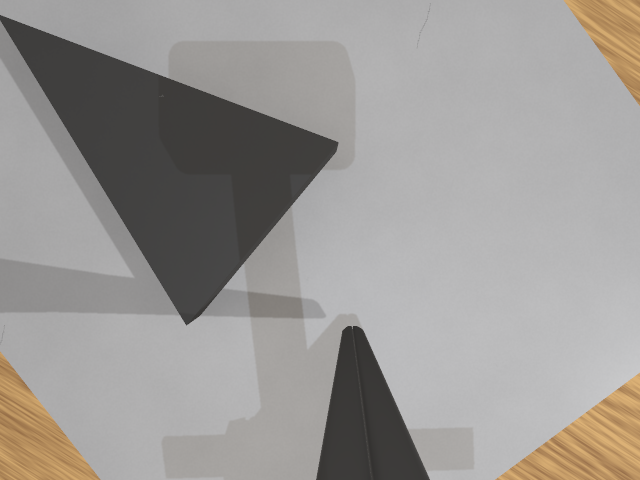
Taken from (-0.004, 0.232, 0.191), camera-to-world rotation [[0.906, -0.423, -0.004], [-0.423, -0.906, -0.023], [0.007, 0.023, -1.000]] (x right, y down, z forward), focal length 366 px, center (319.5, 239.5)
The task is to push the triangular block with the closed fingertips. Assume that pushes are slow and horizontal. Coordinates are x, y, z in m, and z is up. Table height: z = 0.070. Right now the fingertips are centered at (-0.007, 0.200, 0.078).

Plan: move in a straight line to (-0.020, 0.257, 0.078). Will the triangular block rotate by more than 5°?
Yes.

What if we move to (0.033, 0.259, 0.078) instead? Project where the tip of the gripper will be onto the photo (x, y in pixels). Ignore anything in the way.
(390, 102)
